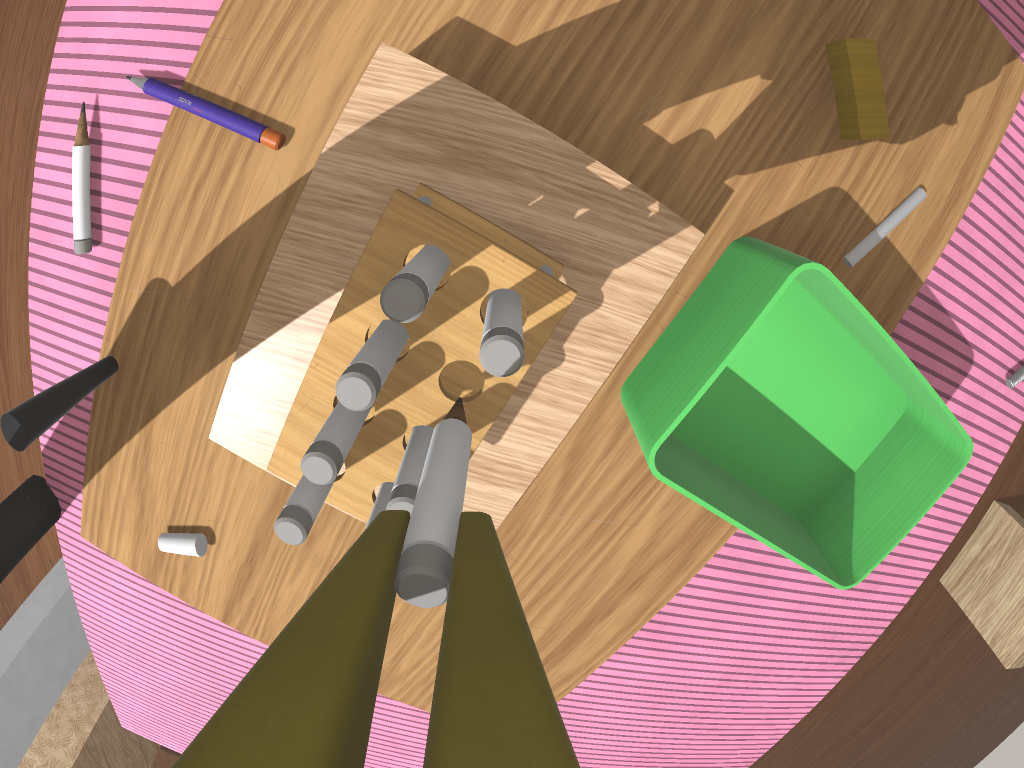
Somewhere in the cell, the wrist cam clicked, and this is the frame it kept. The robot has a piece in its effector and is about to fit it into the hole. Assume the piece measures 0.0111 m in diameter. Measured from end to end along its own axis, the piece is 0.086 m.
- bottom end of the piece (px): (460, 398)
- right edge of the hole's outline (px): (483, 386)
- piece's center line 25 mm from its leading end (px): (452, 436)
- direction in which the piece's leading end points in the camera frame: [0.00, -0.39, 0.92]
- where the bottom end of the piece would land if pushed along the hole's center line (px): (461, 390)

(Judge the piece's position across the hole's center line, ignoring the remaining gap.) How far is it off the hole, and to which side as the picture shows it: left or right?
0.7 mm to the right

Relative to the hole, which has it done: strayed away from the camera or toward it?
away

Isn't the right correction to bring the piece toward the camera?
Yes

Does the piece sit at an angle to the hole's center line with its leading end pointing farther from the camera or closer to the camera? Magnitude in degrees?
0.0°

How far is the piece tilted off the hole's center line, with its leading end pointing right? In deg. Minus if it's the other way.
0.0

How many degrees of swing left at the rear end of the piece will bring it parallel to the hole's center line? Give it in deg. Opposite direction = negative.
0.0
